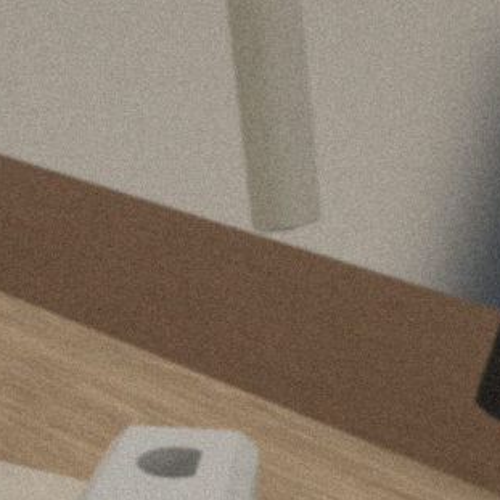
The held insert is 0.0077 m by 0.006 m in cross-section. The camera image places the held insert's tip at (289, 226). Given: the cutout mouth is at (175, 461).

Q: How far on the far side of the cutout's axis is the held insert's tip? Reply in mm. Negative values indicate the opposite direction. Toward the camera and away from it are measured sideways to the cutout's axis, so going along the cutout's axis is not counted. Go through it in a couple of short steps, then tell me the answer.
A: Tip at (289, 226), cutout at (175, 461)
Gap along the axis ≈ 26.3 mm
Pushed straight in, it lands at (279, 459)
Its miss has a component of 4.2 px farther from the camera
Scale that way ≈ 3.53 px/mm
Offset = 4.2 / 3.53 = 1.2 mm
=> 1.2
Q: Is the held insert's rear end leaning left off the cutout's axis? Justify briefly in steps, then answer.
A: Tip at (289, 226)
10 mm back along its center line: (279, 125)
If it were straight, that would be at (293, 124)
The difference has a component of 14.3 px left
At about 10.11 px/mm, that's 14.3 / 10.11 = 1.4 mm
Its rear end leans asin(1.4 / 10) = 8° that way, so its tip points right
=> Yes
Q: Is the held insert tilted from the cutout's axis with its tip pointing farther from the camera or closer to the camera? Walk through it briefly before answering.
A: Tip at (289, 226)
10 mm back along its center line: (279, 125)
If it were straight, that would be at (293, 124)
The difference has a component of 0.5 px farther from the camera
At about 0.78 px/mm, that's 0.5 / 0.78 = 0.6 mm
Its rear end leans asin(0.6 / 10) = 3° that way, so its tip points closer to the camera
=> Closer
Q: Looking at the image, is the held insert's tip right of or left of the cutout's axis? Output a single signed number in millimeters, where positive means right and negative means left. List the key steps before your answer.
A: Tip at (289, 226), cutout at (175, 461)
Gap along the axis ≈ 26.3 mm
Pushed straight in, it lands at (279, 459)
Its miss has a component of 104.8 px right
Scale that way ≈ 8.83 px/mm
Offset = 104.8 / 8.83 = 11.9 mm
=> 11.9
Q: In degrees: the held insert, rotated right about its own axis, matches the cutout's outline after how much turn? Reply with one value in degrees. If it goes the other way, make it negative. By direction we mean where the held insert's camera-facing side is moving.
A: 24
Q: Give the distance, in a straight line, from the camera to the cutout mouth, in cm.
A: 10.3 cm
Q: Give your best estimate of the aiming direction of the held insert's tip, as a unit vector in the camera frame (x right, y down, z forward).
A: [0.14, 0.94, 0.29]
